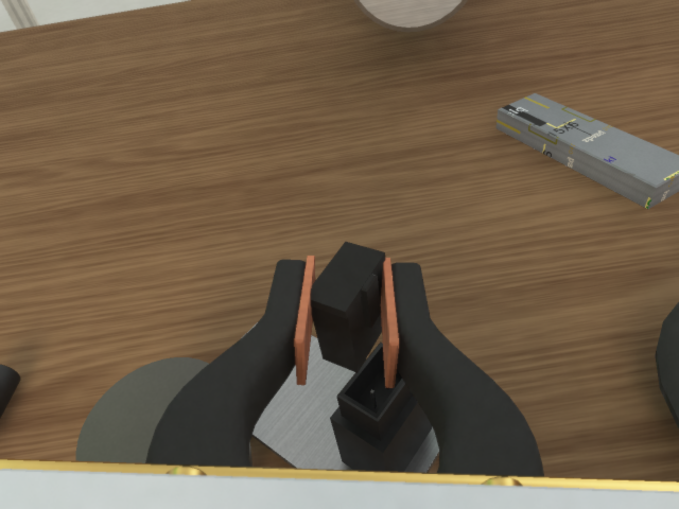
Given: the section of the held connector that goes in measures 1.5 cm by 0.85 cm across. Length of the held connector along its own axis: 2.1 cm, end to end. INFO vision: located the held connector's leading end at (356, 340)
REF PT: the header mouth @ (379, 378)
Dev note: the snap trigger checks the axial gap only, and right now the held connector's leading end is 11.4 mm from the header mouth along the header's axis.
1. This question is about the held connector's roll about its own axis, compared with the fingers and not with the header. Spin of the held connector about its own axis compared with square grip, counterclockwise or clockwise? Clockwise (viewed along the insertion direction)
clockwise
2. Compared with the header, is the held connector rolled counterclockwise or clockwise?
counterclockwise
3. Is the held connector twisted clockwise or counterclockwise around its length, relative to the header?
counterclockwise
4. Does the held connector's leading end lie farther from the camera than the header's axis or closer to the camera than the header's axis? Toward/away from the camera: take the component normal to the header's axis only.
farther
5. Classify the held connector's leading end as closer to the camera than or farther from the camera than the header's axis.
farther
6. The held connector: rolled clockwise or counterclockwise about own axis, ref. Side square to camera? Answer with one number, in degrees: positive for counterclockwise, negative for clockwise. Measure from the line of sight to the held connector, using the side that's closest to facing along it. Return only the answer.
-35
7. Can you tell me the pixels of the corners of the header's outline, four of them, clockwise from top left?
(381, 346), (413, 363), (376, 413), (343, 393)
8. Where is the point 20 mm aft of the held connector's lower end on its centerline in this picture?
(346, 277)
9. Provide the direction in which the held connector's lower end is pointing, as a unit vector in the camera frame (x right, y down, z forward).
[0.12, 0.72, 0.68]
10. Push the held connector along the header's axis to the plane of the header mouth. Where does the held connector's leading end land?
(361, 369)
